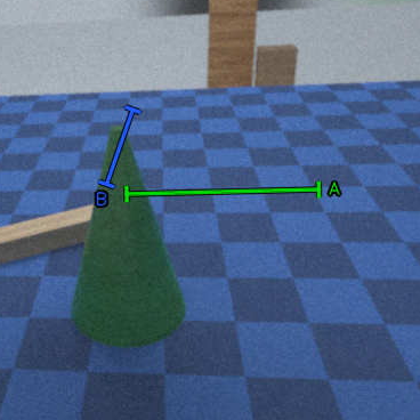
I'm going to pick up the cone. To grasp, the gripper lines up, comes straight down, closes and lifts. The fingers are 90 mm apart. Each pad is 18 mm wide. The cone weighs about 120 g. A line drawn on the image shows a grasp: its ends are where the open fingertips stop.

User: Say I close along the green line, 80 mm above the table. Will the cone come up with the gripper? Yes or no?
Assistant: No
